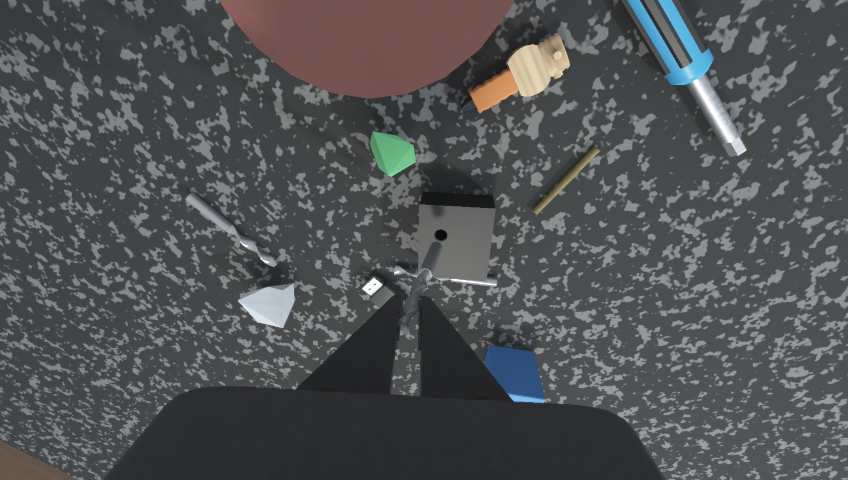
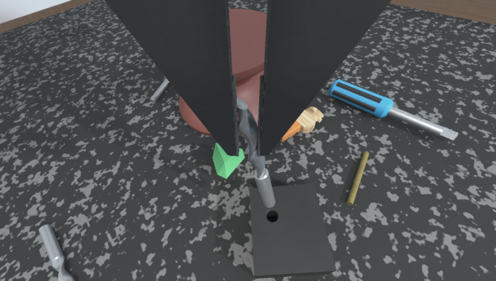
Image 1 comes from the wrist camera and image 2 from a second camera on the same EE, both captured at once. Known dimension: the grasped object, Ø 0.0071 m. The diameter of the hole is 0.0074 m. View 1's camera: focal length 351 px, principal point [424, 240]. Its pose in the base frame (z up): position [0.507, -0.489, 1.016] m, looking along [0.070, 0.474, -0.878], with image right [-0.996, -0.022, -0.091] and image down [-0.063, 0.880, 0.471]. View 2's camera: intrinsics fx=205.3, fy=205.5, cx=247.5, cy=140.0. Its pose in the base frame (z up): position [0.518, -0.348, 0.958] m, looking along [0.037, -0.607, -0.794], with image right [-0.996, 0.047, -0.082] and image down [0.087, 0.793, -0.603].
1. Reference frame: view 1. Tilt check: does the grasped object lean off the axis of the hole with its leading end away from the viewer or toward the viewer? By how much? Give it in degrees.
3° away
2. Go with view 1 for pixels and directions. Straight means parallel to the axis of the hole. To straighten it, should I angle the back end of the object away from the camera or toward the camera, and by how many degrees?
Away from the camera, 3 degrees
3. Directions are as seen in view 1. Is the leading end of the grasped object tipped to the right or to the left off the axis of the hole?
right
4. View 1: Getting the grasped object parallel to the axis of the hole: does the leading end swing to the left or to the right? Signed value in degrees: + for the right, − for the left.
-7
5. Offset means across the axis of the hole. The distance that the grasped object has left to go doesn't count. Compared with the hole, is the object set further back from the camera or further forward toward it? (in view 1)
Further forward
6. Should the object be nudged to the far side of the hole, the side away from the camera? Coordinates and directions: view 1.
Yes
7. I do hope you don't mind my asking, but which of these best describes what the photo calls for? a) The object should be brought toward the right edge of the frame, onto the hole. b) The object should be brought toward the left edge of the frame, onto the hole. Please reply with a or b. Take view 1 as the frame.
a
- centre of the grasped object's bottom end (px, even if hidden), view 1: [436, 246]
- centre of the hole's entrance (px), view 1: [440, 235]
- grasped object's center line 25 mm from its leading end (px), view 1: [428, 267]
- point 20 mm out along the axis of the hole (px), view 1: [439, 251]
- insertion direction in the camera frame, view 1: [0.09, -0.47, 0.88]
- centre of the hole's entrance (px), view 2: [272, 215]
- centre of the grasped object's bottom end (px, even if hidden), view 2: [269, 202]
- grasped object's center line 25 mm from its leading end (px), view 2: [263, 180]
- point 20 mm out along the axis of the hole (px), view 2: [272, 204]
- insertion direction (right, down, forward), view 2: [0.08, 0.60, 0.79]
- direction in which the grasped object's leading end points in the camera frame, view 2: [0.20, 0.64, 0.74]
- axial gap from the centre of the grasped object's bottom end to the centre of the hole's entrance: 18.2 mm
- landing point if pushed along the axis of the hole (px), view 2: [269, 212]
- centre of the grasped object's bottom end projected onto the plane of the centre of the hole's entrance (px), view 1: [438, 232]
